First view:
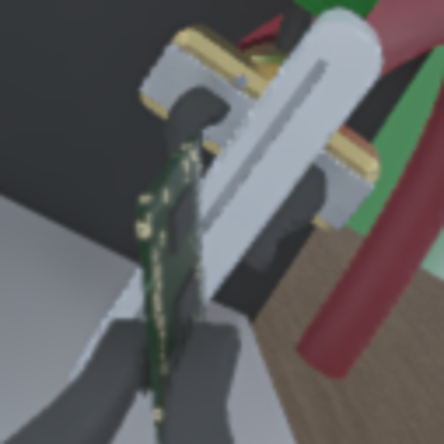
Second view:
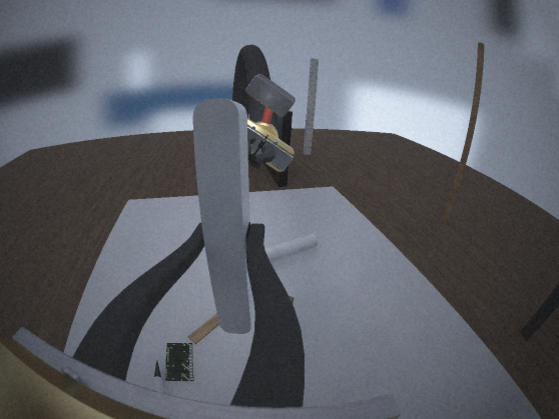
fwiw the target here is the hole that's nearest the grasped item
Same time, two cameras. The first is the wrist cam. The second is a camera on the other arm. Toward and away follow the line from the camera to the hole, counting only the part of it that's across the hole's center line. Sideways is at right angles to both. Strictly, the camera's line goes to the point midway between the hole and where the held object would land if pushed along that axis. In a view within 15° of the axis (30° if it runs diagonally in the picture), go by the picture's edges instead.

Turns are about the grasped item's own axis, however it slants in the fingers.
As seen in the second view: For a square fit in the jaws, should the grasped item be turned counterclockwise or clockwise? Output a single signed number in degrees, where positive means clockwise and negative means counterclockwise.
-0.1
